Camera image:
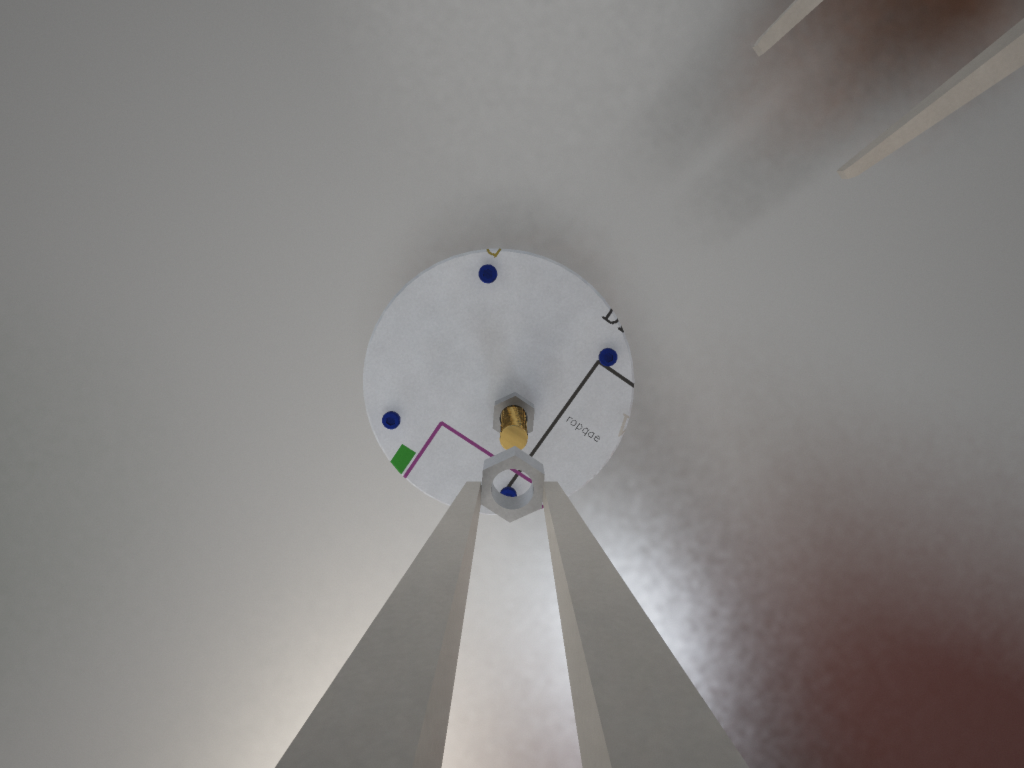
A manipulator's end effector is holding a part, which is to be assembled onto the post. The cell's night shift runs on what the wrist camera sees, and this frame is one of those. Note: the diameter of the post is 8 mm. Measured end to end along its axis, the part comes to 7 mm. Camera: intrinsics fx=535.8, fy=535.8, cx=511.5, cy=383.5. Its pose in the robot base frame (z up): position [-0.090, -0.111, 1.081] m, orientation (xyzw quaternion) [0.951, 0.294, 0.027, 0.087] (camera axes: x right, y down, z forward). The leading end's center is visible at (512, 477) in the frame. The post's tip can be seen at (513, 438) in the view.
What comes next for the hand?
It's lined up and straight, so push it straight on.
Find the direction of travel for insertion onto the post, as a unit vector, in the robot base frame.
[0.00, 0.00, -1.00]
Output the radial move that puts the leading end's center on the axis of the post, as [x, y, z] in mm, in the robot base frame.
[0.3, 0.2, 0.0]
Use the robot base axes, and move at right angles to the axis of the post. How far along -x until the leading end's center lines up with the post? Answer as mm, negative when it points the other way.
-0.3
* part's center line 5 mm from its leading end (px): (512, 486)
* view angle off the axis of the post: 16 degrees
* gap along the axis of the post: 30.3 mm
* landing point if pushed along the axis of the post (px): (512, 438)
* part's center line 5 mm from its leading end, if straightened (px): (512, 486)
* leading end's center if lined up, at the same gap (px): (514, 477)
